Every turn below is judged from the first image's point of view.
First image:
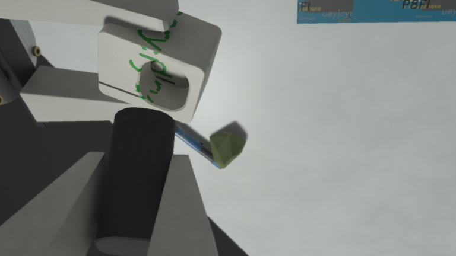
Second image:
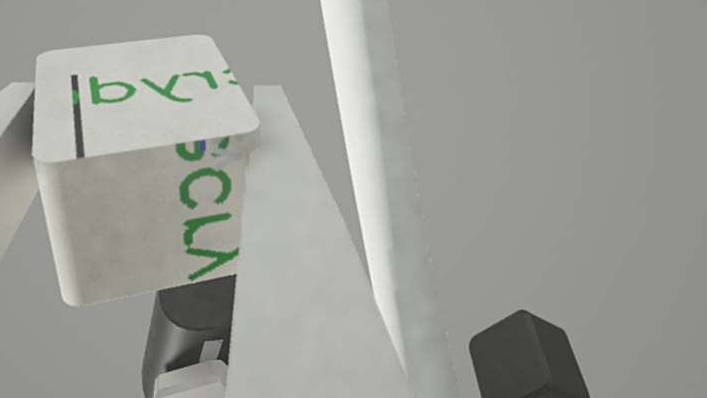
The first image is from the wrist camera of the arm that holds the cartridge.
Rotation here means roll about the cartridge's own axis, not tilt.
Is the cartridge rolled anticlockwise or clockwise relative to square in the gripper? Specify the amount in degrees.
10° clockwise
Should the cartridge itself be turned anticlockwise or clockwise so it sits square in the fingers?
Anticlockwise
